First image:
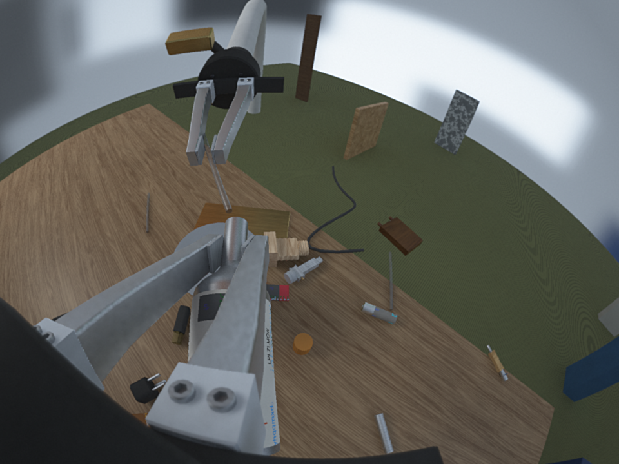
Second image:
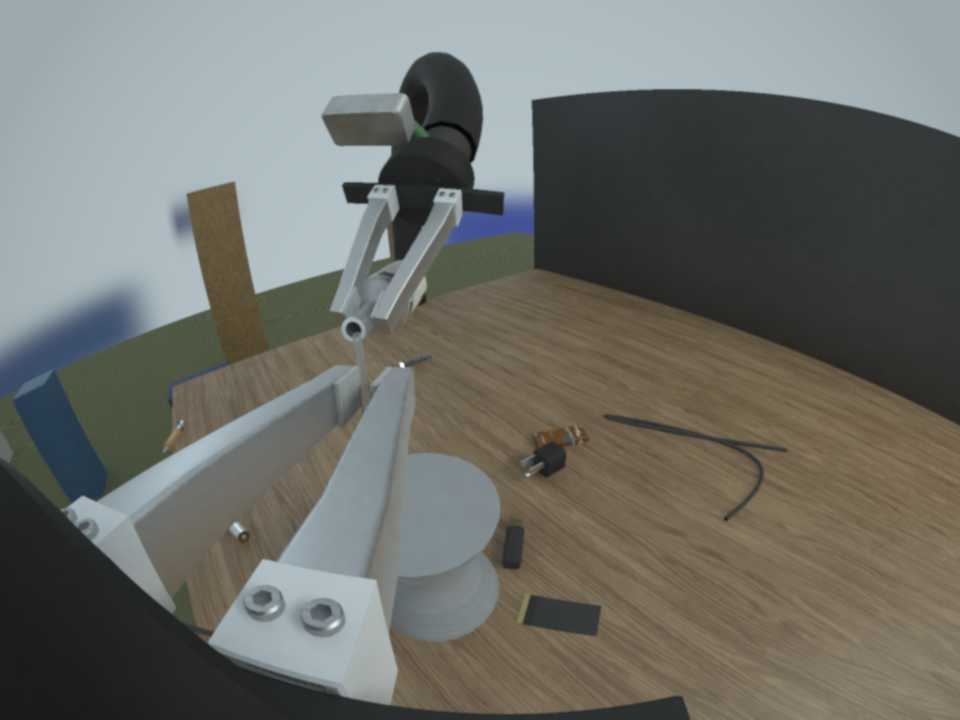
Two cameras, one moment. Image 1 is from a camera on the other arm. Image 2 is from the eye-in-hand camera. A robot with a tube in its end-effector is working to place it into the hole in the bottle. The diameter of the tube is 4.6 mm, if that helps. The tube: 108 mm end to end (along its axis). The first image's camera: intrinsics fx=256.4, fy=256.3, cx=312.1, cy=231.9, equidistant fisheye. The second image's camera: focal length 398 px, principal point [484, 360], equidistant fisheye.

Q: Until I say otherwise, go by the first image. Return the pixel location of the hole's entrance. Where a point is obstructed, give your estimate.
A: [236, 224]
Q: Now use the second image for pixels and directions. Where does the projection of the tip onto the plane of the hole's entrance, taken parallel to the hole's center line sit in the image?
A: [363, 329]
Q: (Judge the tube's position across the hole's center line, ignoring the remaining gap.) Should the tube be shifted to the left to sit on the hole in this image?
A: Yes
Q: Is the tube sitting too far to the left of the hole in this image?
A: No
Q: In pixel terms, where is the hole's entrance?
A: [353, 329]
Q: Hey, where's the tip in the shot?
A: [356, 335]
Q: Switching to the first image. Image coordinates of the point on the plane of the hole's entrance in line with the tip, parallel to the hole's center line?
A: [227, 224]
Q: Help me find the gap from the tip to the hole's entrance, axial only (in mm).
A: 11.0 mm
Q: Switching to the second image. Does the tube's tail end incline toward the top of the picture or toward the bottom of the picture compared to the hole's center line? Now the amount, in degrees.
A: down, 1°
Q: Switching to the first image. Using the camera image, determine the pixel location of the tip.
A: [229, 211]
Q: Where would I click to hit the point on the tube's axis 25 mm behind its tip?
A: [220, 187]
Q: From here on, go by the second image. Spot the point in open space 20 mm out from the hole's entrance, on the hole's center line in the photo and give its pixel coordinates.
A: [341, 341]
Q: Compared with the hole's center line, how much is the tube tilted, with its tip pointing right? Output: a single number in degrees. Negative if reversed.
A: -21
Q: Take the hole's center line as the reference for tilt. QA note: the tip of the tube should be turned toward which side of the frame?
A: Right
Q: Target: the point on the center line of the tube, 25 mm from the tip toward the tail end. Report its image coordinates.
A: [358, 352]
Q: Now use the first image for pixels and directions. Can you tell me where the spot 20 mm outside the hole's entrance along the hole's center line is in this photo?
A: [239, 201]
